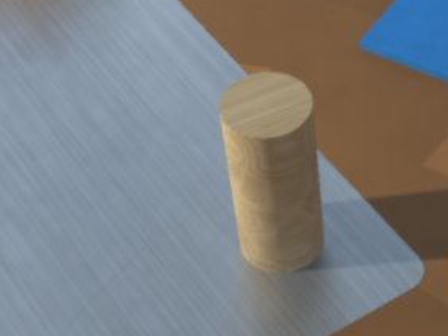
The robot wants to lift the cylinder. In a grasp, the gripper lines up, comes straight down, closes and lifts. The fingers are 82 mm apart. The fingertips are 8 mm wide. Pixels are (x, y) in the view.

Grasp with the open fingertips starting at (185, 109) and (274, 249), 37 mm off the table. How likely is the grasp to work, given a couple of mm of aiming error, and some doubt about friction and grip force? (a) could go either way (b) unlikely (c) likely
a
